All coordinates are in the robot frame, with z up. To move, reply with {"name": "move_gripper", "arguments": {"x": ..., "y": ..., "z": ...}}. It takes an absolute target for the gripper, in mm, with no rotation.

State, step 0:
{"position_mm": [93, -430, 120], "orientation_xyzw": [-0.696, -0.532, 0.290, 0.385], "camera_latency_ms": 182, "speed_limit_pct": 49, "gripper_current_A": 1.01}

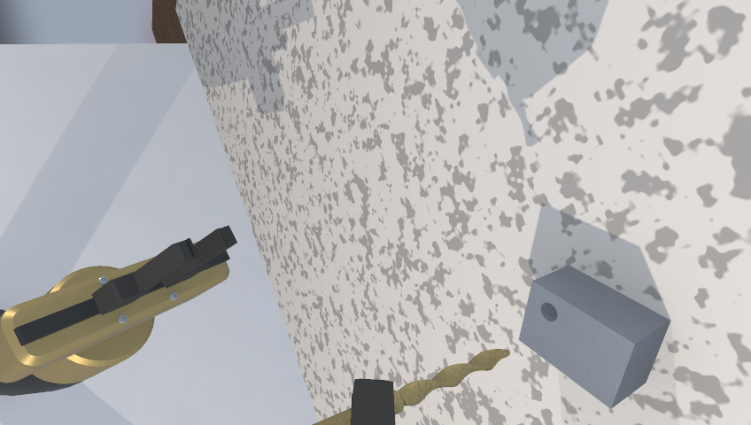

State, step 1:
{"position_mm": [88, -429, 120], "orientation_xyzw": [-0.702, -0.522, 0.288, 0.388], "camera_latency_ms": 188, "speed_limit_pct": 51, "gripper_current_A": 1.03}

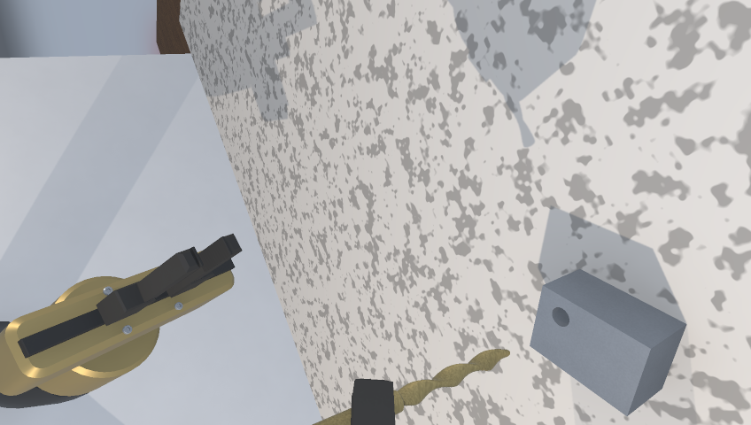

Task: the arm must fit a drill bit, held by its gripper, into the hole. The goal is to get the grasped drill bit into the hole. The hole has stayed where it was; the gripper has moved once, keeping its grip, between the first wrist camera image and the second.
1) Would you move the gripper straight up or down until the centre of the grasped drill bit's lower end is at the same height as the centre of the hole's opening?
{"name": "move_gripper", "arguments": {"x": 88, "y": -429, "z": 84}}
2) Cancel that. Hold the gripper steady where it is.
{"name": "move_gripper", "arguments": {"x": 88, "y": -429, "z": 120}}
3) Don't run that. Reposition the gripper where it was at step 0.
{"name": "move_gripper", "arguments": {"x": 93, "y": -430, "z": 120}}
